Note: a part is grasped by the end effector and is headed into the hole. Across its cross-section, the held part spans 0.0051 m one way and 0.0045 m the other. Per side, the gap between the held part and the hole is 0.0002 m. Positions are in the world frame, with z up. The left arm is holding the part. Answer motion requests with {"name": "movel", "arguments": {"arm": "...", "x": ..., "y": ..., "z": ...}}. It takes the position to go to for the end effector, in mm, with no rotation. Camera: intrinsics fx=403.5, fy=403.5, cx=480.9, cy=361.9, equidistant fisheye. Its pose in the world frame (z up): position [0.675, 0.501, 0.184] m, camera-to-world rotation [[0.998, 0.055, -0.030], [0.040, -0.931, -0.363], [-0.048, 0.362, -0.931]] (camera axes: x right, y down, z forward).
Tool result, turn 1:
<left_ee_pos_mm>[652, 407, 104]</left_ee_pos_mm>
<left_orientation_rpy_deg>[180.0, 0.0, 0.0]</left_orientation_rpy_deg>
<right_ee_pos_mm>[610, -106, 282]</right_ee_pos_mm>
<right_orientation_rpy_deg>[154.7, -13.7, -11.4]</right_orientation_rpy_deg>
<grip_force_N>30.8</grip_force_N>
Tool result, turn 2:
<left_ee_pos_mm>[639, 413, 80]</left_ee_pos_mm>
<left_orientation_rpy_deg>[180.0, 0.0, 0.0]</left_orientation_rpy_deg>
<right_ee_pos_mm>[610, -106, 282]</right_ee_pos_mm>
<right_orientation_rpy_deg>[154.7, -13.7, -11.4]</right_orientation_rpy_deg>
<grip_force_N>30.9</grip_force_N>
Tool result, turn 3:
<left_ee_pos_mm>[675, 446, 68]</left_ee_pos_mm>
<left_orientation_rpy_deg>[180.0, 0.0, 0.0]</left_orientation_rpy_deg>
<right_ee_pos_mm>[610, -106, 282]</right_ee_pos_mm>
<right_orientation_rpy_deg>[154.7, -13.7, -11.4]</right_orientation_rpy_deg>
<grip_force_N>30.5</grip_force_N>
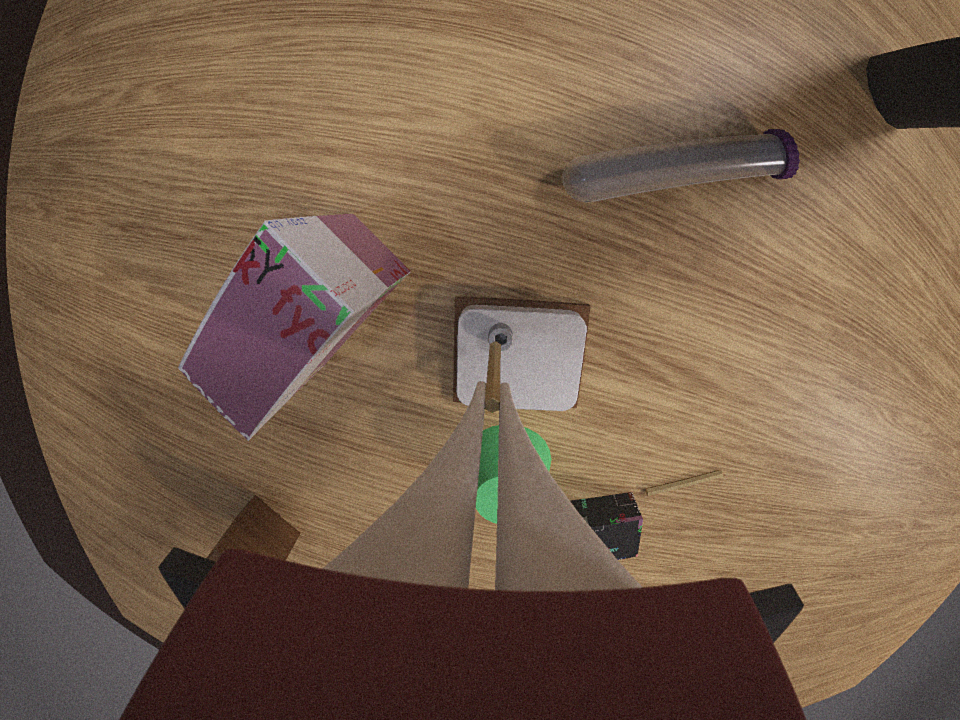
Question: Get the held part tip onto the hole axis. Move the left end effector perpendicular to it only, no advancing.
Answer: {"name": "movel", "arguments": {"arm": "left", "x": 677, "y": 446, "z": 68}}
